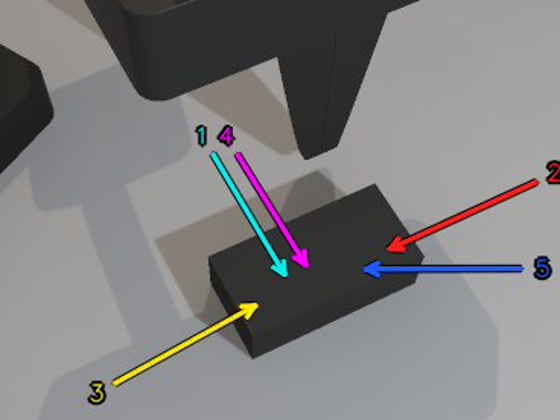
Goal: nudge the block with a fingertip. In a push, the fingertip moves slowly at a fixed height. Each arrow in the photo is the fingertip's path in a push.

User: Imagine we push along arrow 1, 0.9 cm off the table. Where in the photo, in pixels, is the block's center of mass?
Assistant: (314, 270)

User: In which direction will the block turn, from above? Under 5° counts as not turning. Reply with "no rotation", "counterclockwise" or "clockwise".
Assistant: counterclockwise
